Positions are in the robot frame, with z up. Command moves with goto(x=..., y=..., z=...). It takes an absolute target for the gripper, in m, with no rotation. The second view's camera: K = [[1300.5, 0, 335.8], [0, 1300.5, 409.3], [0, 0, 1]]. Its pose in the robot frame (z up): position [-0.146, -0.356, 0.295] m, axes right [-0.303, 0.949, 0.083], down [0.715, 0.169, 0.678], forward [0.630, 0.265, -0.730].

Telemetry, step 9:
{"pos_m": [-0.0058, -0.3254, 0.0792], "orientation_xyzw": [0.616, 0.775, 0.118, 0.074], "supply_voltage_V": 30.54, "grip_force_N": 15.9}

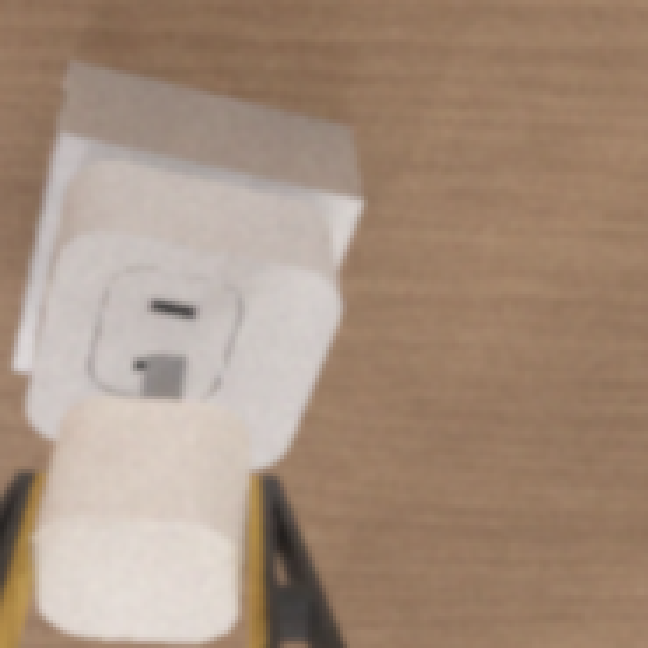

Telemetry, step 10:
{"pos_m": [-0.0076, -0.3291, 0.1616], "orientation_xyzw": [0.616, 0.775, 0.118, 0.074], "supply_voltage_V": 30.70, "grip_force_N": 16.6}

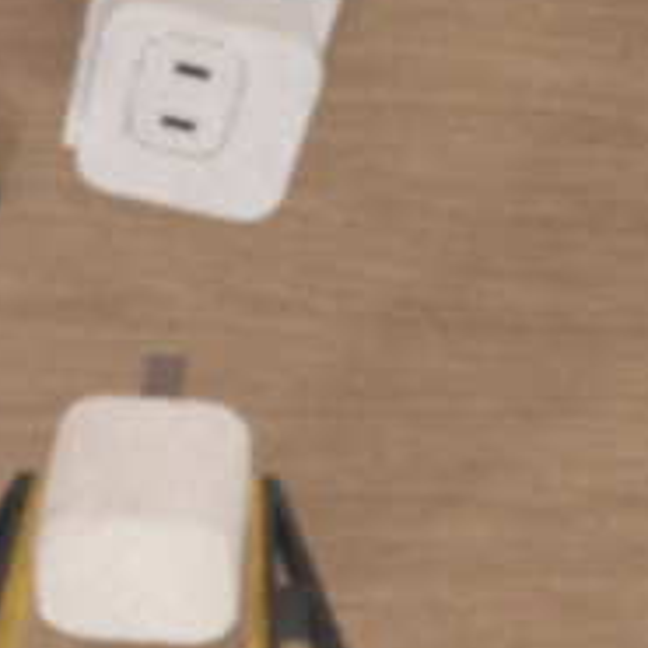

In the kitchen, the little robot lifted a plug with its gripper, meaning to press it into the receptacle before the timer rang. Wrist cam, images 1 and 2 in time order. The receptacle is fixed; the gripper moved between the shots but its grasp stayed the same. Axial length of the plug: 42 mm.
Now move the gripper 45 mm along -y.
goto(x=-0.0076, y=-0.3741, z=0.1616)

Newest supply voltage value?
30.70 V
